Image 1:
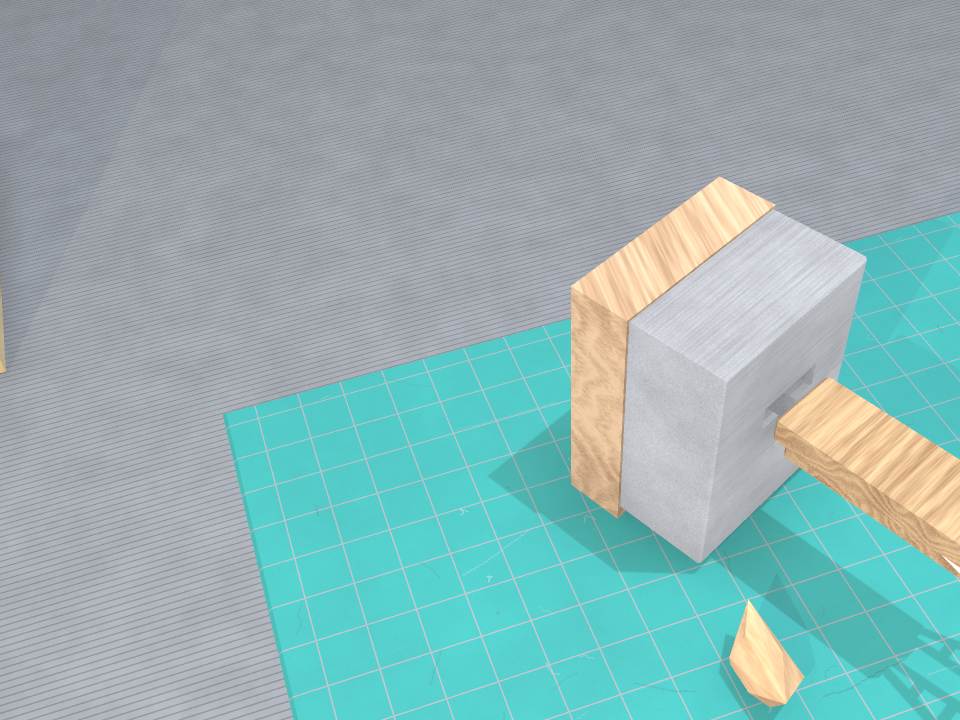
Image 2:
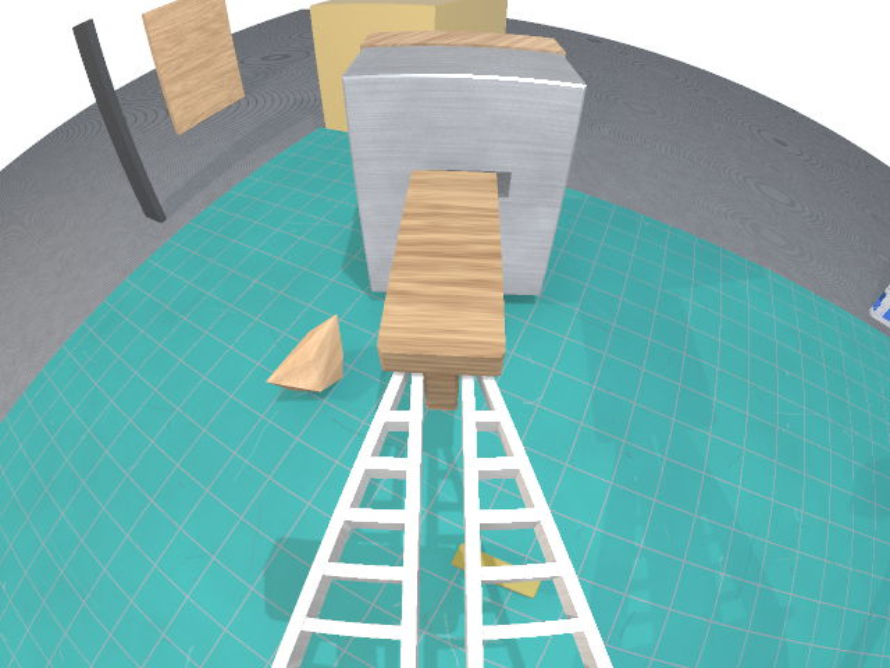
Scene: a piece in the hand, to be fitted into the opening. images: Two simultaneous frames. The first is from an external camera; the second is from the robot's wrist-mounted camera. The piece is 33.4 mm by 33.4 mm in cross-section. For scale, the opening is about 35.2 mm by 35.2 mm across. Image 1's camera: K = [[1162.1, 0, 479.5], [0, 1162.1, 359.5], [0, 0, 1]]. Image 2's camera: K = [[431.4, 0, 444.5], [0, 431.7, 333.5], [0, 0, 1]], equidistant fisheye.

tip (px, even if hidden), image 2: x=453, y=203

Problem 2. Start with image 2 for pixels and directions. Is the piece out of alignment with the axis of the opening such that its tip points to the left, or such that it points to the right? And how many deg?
right, 2 degrees

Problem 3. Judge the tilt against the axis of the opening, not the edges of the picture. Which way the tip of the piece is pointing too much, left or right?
It points too much to the right.
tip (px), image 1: x=795, y=423
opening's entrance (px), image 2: x=468, y=204

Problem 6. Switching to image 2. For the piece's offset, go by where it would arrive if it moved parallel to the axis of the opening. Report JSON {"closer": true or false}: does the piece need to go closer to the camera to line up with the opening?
{"closer": false}

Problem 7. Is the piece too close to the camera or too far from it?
Too close
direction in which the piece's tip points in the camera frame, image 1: [-0.67, -0.52, 0.53]
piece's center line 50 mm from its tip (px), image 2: x=447, y=289

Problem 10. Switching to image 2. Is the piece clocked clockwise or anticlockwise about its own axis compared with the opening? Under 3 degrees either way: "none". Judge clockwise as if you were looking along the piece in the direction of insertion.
none

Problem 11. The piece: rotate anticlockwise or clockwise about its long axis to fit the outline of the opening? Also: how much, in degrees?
clockwise, 1 degree
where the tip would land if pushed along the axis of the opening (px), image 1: x=778, y=412
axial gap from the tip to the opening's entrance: 8.6 mm
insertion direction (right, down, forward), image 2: [0.02, -0.79, 0.61]
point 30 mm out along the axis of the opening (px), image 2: x=469, y=247
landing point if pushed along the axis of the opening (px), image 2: x=453, y=191
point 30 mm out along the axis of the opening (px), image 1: x=846, y=451
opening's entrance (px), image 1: x=785, y=413
